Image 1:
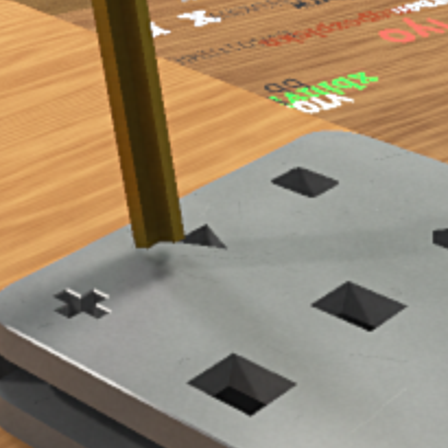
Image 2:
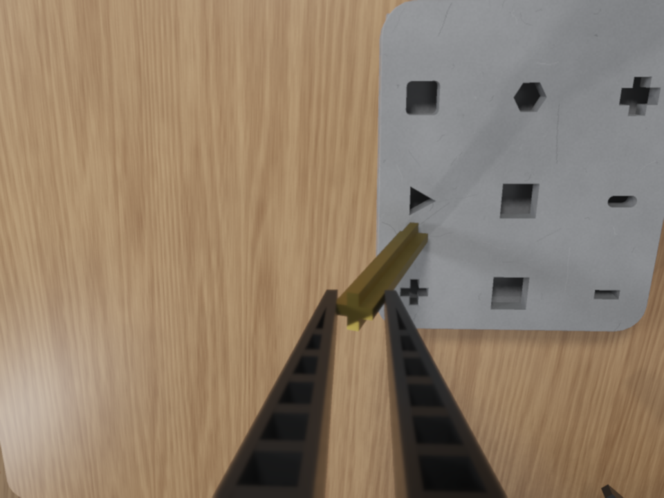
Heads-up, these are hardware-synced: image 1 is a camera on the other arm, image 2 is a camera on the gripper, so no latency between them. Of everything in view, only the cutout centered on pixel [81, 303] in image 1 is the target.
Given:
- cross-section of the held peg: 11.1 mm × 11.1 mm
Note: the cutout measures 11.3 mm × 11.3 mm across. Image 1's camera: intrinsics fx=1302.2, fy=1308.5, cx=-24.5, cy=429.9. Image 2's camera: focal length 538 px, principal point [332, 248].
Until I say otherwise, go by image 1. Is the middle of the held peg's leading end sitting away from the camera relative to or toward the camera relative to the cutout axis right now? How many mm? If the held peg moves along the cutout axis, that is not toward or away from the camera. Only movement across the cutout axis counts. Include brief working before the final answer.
Image 1: tip at [159, 239], cutout at [81, 303]
Image 2: tip at [413, 236], cutout at [414, 292]
Let g be the gap along the axis, d the offset away from image 1's camera, and s the offset to the right in image 1
s ≈ 14.3 mm
In image 1 it looks 13.9 mm out along the axis: 0.86 g + 0.51 d - 0.02 s = 13.9
In image 2 it looks -21.2 mm out along the axis: 0.4 g - 0.84 d - 0.37 s = -21.2
Solving: g = 4.1 mm, d = 20.9 mm
Answer: 20.9 mm away

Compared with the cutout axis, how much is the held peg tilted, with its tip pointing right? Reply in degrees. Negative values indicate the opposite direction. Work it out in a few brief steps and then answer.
Tip at [159, 239]
30 mm back along its center line: [134, 93]
If it were straight, that would be at [172, 99]
The difference has a component of 38.2 px left
At about 5.17 px/mm, that's 38.2 / 5.17 = 7.4 mm
Its rear end leans asin(7.4 / 30) = 14° that way, so its tip points right
Answer: 14

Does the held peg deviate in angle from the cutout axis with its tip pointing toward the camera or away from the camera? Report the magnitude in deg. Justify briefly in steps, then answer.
If it were straight, the held peg would be seen about 62° from end-on
It's seen about 74° from end-on
Its rear end leans 74 - 62 = 12° away from the camera, so its tip points toward the camera
Answer: 12° toward

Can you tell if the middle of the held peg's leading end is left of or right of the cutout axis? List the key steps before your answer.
Tip at [159, 239], cutout at [81, 303]
Gap along the axis ≈ 4.0 mm
Pushed straight in, it lands at [157, 256]
Its miss has a component of 71.4 px right
Scale that way ≈ 4.98 px/mm
Offset = 71.4 / 4.98 = 14.3 mm
Answer: right
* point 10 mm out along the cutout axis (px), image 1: [84, 258]
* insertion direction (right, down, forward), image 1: [0.00, 0.80, 0.60]
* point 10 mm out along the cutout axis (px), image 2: [417, 302]
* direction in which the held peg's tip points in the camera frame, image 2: [0.36, -0.30, 0.88]
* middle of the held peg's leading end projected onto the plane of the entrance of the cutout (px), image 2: [412, 233]
